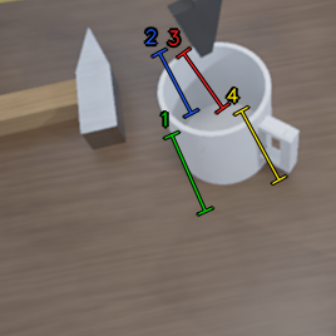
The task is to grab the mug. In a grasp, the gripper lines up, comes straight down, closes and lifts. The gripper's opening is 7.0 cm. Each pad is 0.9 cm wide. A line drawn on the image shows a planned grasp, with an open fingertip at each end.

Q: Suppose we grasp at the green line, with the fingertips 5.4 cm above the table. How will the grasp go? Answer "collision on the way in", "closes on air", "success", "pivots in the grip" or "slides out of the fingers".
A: collision on the way in
